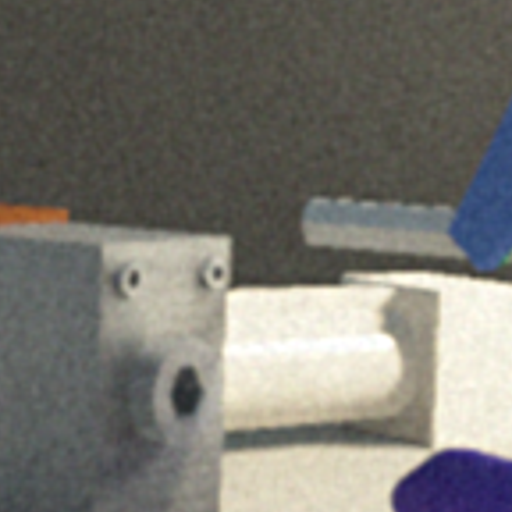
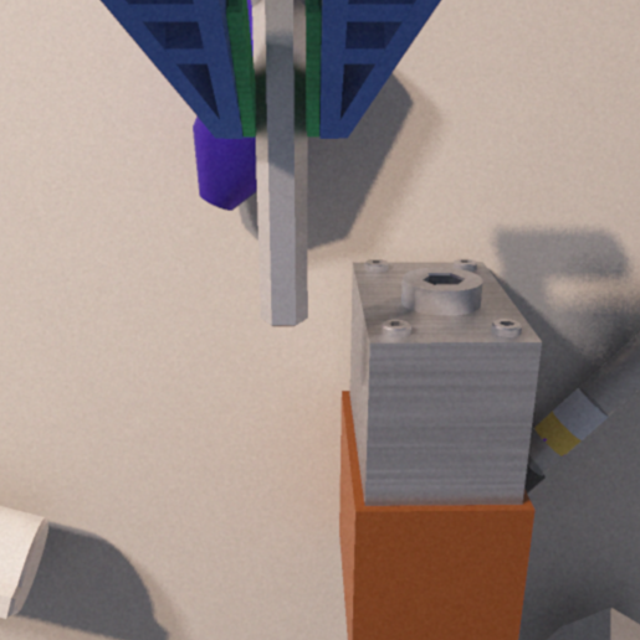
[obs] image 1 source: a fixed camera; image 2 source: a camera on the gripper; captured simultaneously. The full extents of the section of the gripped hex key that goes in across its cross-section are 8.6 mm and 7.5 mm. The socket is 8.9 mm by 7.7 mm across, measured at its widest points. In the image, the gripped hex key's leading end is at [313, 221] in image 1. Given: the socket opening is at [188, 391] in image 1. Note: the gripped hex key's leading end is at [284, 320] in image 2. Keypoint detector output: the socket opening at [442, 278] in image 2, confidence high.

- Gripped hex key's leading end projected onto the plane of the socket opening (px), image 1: [312, 221]
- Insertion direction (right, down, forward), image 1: [-0.87, -0.08, 0.49]
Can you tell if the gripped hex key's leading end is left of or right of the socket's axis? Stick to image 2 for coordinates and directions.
Left
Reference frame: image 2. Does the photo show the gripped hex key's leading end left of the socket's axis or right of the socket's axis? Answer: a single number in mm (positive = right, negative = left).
-31
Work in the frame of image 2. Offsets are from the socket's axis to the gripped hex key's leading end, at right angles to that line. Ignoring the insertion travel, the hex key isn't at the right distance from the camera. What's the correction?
Move it farther from the camera.
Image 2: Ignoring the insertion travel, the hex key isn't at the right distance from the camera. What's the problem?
It's too close to the camera.
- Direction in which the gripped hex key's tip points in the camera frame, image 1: [-0.87, -0.08, 0.49]
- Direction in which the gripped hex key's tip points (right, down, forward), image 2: [0.00, 0.91, 0.40]
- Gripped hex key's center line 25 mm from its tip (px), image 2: [282, 182]
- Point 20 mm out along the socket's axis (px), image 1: [294, 405]
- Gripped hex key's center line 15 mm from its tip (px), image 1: [388, 227]
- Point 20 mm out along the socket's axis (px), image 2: [448, 183]
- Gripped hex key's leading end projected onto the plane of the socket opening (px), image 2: [284, 321]
